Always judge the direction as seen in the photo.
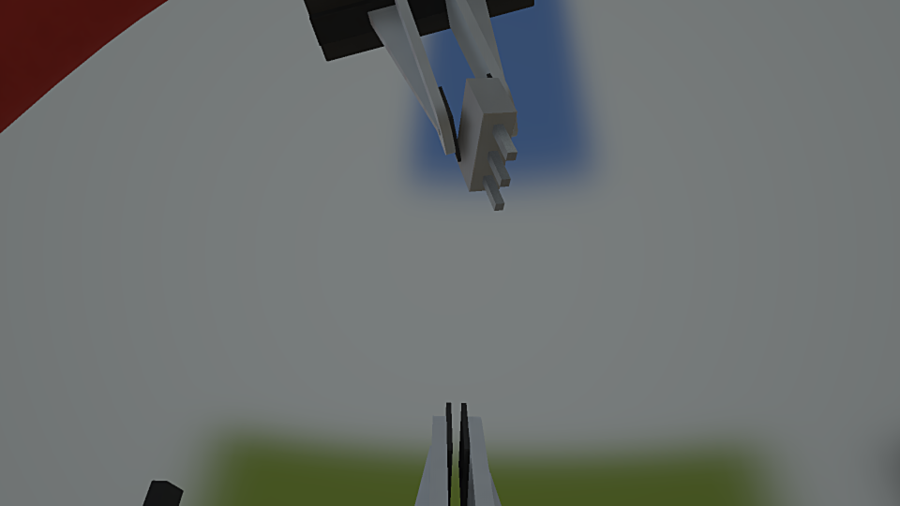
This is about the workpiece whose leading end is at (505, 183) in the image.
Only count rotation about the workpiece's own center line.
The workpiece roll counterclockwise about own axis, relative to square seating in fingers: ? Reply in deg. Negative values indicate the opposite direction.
-16
